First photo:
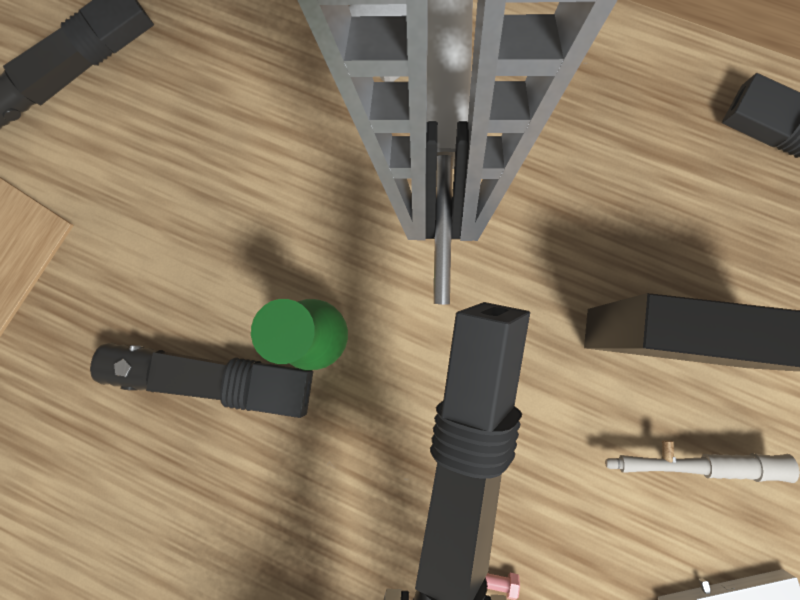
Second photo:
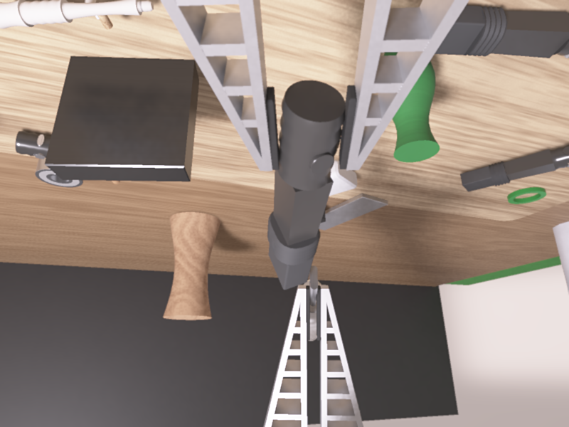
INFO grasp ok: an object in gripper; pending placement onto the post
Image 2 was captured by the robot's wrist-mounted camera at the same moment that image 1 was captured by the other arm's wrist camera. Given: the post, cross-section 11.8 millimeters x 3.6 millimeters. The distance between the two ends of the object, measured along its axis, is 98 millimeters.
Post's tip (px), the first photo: [441, 303]
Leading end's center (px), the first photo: [495, 311]
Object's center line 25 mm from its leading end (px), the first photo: [479, 412]
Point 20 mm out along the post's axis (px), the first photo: [439, 391]
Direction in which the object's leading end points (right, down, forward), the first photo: [0.12, -0.98, -0.18]
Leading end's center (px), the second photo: [287, 267]
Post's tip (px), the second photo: [313, 277]
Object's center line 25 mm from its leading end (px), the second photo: [291, 240]
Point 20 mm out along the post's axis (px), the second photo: [314, 262]
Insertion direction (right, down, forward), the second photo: [0.05, 0.47, 0.88]
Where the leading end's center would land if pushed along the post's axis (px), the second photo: [287, 269]
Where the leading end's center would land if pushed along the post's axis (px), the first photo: [495, 303]
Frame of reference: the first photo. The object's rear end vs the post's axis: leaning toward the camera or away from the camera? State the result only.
Away
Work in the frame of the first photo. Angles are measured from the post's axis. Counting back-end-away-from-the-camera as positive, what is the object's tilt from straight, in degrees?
8 degrees
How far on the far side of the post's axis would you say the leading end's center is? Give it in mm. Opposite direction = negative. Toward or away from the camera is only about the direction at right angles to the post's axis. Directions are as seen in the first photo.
5
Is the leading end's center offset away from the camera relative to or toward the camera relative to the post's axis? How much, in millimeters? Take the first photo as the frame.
5 mm away
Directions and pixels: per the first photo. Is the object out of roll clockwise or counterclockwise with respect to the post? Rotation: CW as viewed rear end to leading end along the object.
Counterclockwise
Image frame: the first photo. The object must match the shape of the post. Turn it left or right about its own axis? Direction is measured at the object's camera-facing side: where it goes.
Right
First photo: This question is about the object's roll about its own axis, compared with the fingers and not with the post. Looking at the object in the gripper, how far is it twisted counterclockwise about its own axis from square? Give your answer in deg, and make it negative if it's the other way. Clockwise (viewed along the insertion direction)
23
